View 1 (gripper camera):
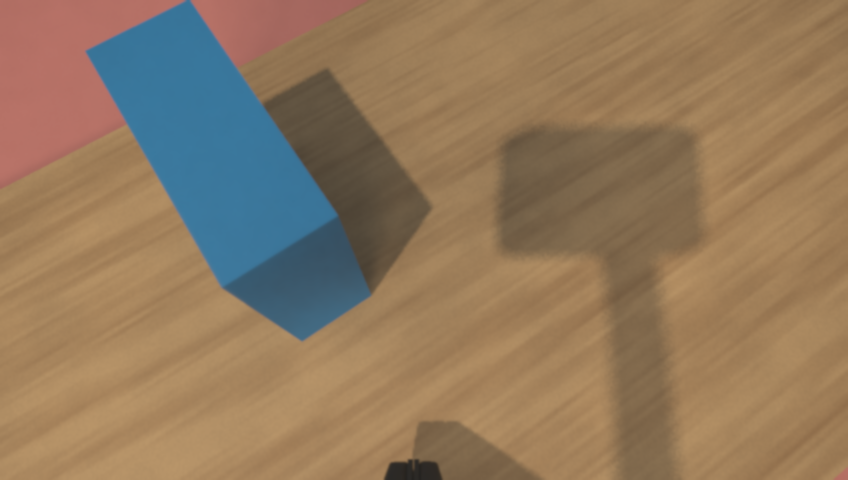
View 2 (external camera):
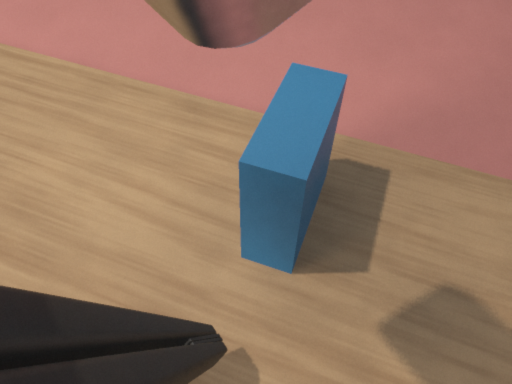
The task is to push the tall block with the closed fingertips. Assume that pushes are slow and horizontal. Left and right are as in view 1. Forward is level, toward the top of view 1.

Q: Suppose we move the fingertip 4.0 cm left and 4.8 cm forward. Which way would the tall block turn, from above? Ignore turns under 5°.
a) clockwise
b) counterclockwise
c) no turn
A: a
